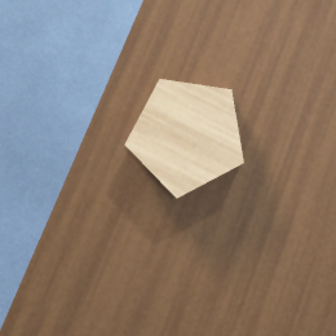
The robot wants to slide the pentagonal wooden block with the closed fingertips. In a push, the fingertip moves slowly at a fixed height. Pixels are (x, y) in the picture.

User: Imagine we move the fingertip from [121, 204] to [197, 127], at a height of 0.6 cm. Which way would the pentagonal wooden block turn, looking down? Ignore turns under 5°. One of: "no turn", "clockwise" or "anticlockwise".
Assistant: no turn
